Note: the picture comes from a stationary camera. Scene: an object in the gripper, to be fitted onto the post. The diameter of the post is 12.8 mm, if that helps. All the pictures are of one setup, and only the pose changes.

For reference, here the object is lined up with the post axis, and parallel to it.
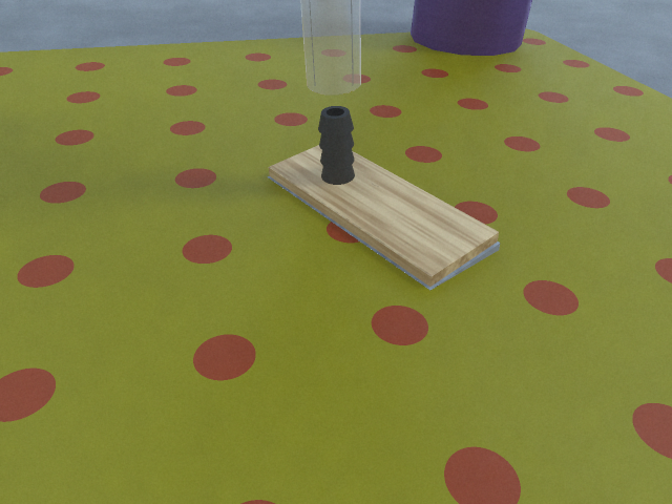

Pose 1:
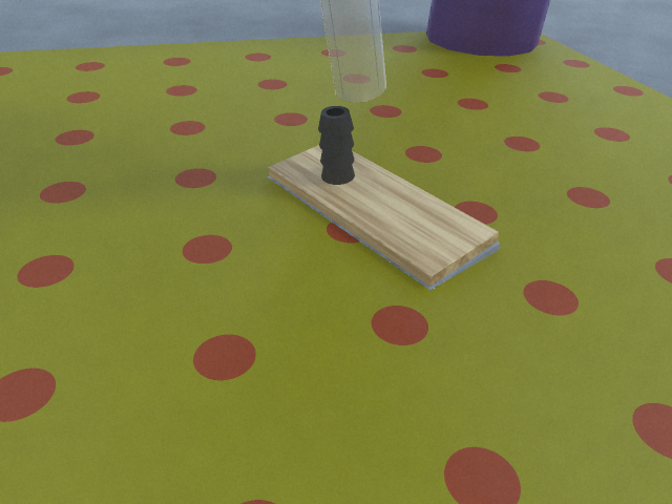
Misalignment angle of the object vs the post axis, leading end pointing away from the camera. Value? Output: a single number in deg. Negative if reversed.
5

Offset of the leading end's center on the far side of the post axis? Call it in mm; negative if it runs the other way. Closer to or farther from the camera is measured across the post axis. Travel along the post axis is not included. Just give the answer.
8.9

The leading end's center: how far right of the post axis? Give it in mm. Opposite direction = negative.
9.3
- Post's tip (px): (335, 112)

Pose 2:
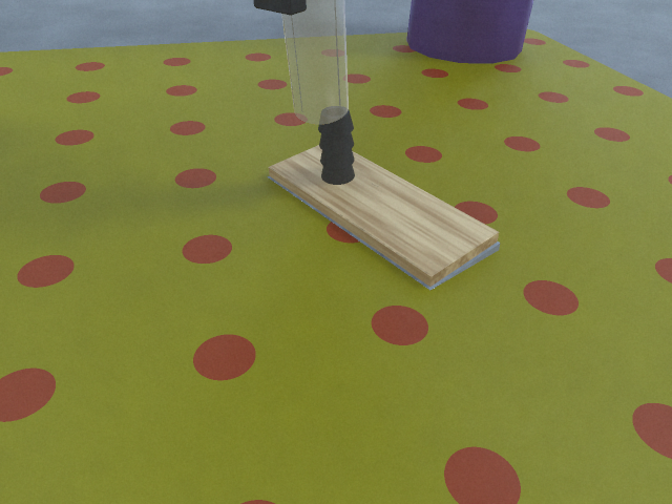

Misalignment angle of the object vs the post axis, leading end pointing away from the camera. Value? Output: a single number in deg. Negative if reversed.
10

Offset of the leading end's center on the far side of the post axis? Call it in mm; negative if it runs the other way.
-5.8

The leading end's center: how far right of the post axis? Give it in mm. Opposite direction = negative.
-4.7
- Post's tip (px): (335, 112)

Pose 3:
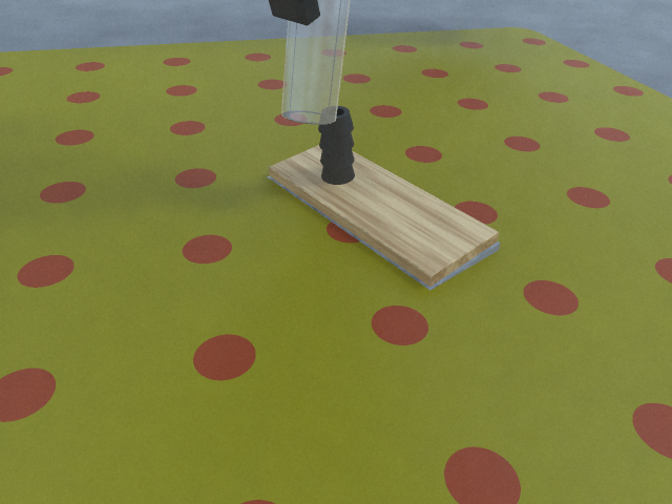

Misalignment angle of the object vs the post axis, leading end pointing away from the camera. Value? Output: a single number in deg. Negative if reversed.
-13

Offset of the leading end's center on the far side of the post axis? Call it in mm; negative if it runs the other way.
-8.2

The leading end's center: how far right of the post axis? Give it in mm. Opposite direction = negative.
-9.3
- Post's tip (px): (335, 112)

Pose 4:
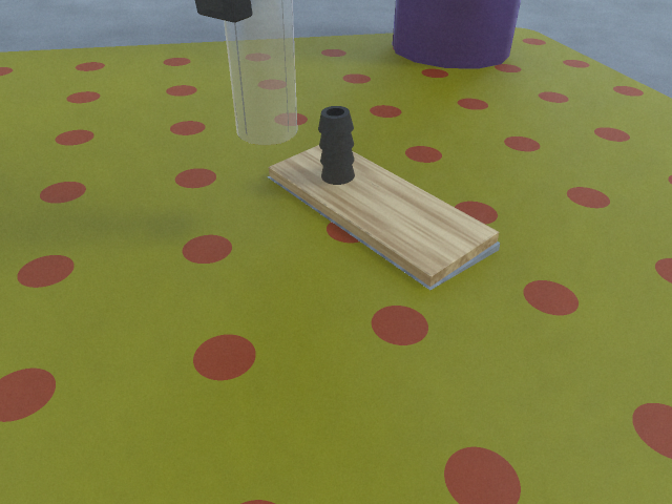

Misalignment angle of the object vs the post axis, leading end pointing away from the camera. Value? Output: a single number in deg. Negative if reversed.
1

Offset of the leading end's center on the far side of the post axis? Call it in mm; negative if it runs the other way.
-25.0

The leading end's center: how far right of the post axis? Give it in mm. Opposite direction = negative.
-22.7
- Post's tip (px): (335, 112)

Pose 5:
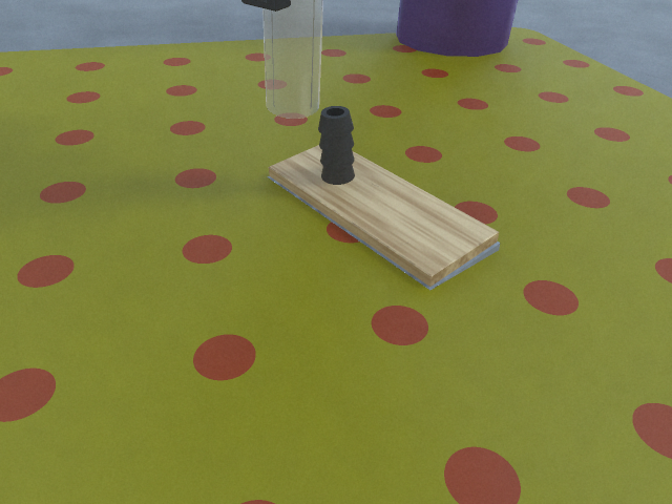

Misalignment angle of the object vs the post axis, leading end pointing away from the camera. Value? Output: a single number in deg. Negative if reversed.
5

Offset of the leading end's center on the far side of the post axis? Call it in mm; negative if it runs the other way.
1.1

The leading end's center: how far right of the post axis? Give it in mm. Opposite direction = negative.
-14.7
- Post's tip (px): (335, 112)
